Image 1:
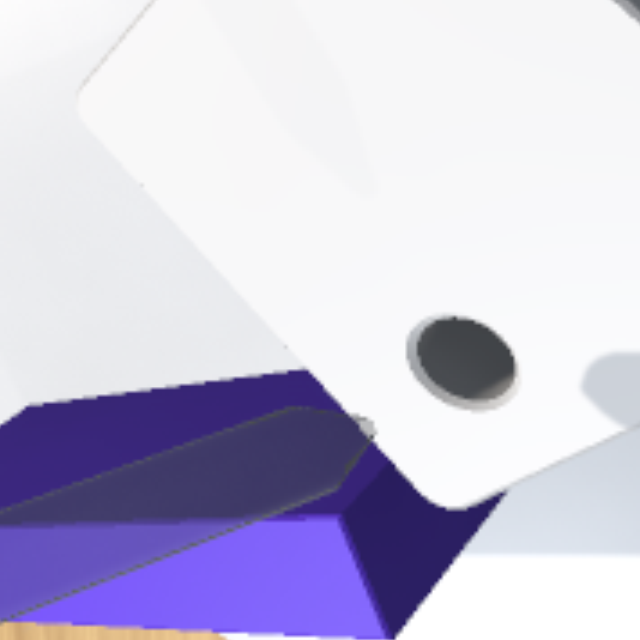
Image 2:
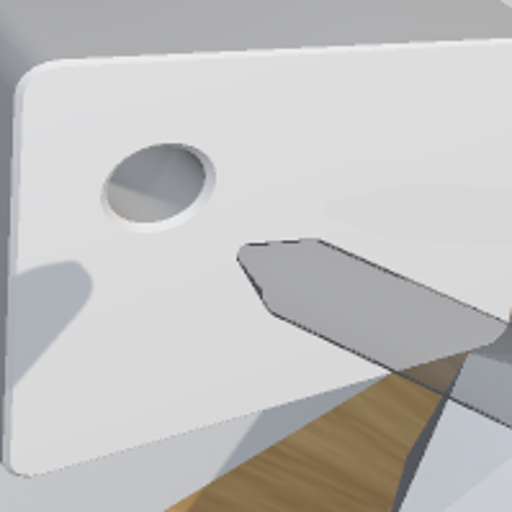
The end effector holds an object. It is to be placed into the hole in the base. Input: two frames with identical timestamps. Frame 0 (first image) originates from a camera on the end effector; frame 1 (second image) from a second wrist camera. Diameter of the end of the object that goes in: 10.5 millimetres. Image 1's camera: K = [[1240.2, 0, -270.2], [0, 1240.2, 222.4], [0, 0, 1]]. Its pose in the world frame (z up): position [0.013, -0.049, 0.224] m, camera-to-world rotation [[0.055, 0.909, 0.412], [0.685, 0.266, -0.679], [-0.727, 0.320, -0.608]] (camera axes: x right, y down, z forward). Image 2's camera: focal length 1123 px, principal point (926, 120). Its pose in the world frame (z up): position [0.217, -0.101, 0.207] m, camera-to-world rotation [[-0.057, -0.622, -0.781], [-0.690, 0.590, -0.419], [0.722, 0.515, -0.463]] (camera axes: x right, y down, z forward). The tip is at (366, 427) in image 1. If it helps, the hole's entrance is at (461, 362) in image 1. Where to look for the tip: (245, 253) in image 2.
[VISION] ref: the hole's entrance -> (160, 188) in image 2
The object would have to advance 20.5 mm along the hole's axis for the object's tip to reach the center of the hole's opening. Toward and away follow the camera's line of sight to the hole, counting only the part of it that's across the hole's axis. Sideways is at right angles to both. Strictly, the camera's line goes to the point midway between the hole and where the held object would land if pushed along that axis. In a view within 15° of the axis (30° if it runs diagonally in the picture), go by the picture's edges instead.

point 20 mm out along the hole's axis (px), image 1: (387, 435)
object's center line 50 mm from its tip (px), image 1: (19, 558)
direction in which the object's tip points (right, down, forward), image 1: [0.91, -0.22, 0.36]
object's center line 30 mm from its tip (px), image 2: (428, 337)
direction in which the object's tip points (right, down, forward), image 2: [-0.91, -0.30, 0.30]
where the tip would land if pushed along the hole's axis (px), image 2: (177, 179)
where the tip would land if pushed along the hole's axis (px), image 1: (443, 353)
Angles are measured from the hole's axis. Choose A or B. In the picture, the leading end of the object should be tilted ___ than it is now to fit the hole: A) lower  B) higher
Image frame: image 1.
B
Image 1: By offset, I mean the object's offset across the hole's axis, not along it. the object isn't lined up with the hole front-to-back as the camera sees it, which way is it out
back, away from the camera
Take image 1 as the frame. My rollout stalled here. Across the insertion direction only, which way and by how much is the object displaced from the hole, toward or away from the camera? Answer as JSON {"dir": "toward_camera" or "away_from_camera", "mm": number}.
{"dir": "away_from_camera", "mm": 0.7}
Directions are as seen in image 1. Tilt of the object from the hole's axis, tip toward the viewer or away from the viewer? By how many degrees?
toward, 3 degrees
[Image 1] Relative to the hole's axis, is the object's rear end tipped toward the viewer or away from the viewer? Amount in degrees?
away, 3 degrees
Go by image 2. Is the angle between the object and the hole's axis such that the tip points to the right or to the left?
left
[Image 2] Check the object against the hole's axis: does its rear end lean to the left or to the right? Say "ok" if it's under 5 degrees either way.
right
